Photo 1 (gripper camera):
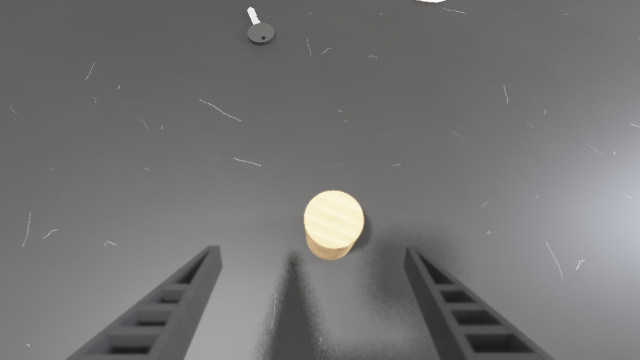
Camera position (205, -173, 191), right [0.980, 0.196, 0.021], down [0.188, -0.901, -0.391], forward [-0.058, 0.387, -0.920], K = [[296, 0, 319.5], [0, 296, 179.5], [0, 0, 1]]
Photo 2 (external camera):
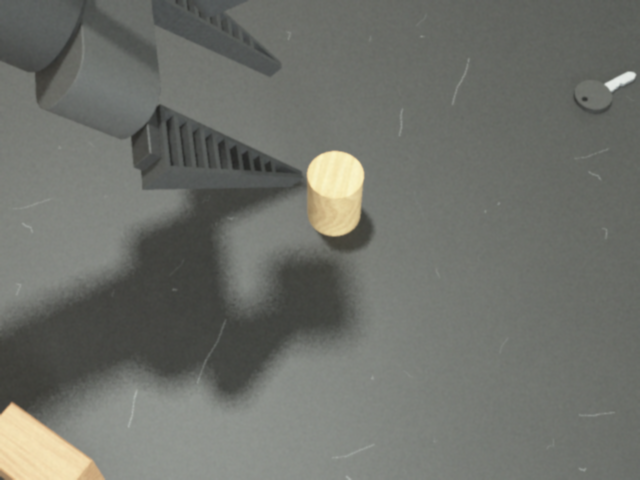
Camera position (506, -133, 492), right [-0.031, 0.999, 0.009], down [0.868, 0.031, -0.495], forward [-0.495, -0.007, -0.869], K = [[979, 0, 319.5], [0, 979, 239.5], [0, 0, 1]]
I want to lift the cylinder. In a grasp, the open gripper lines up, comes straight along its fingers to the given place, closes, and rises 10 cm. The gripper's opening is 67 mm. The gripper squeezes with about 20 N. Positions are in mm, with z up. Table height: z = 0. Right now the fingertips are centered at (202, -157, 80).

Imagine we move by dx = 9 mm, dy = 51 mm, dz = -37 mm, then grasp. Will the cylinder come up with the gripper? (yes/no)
no

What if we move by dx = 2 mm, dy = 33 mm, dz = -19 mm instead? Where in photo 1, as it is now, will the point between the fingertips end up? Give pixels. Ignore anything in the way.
(331, 193)

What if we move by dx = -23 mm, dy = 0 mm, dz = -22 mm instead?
(261, 253)

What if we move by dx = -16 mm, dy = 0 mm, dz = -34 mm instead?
(279, 260)

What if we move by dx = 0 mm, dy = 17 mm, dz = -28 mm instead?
(321, 229)
